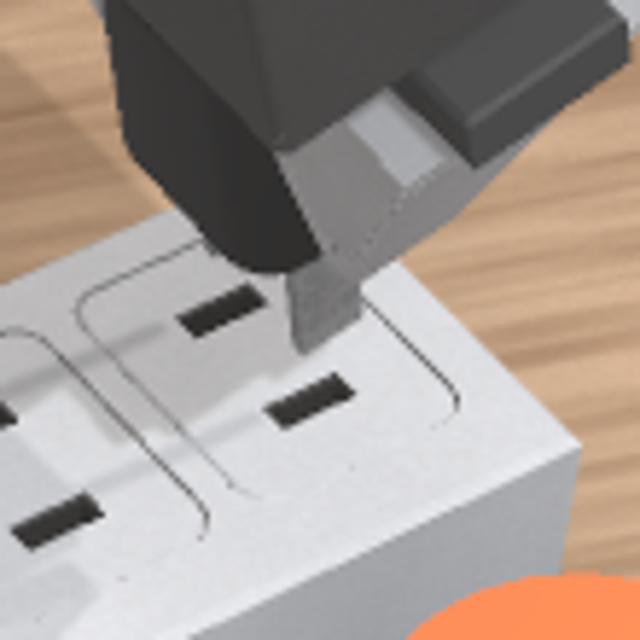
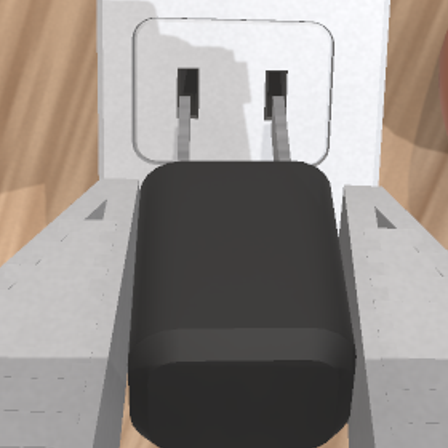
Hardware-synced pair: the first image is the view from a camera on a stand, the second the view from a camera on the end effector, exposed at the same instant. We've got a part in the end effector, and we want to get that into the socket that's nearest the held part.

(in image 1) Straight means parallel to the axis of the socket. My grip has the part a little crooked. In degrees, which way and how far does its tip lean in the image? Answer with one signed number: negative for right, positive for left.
-8°
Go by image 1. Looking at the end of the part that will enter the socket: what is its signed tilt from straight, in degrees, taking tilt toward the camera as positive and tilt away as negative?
-12°
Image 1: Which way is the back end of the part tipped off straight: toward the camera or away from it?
The back end is tipped toward the camera.
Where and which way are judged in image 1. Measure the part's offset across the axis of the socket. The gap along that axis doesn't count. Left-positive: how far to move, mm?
0.8 mm
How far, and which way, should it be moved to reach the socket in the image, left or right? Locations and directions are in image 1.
0.8 mm left
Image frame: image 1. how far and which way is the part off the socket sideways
0.8 mm right
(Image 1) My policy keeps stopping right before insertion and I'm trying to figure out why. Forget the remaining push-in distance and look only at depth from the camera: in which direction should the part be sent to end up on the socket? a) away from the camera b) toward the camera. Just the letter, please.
b
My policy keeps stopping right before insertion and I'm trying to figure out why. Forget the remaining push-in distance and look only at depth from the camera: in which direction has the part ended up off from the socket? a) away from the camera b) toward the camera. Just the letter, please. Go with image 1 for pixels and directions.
a
